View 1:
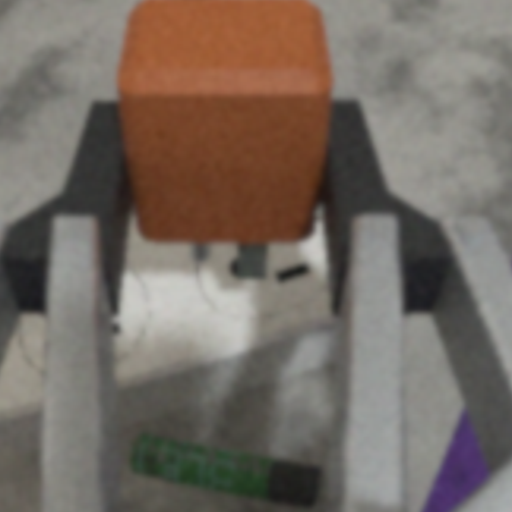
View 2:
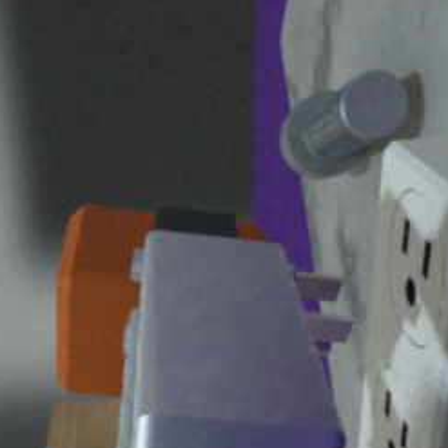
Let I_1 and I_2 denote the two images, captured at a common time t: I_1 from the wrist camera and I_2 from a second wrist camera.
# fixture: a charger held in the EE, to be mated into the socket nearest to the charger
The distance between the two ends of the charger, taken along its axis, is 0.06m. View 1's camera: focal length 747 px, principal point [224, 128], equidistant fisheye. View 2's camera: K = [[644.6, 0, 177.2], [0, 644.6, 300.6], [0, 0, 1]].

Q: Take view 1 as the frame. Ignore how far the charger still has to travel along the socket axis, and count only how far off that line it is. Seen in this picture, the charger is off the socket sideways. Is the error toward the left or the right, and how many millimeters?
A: Toward the left, 8.0 mm

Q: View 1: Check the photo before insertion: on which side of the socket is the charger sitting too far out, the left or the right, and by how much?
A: The left, 8.0 mm

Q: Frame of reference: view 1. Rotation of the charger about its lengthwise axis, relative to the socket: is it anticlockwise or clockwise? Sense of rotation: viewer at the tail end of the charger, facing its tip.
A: clockwise

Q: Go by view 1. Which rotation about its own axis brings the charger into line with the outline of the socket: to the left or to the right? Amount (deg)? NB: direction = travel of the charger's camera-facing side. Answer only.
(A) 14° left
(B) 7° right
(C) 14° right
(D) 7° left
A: C

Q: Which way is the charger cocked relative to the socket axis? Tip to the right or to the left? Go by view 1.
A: left

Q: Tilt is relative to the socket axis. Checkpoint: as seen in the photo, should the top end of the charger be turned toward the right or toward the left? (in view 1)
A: left

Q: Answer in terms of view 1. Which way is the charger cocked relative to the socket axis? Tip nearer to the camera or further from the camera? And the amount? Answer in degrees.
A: 1° nearer

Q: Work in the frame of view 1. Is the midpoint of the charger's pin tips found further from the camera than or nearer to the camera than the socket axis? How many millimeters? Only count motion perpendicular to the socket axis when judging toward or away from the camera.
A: 8.8 mm nearer
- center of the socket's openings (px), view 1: [265, 259]
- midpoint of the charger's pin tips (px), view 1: [227, 255]
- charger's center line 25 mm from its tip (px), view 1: [226, 176]
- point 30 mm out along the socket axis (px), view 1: [243, 182]
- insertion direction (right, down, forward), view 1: [0.20, 0.68, 0.70]
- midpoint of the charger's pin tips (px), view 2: [338, 326]
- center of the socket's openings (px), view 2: [413, 268]
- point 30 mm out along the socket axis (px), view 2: [279, 278]
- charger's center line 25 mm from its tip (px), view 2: [225, 314]
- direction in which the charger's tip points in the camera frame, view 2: [0.99, 0.10, 0.08]
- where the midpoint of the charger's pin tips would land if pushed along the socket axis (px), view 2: [423, 319]
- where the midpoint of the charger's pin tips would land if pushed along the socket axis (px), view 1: [242, 297]
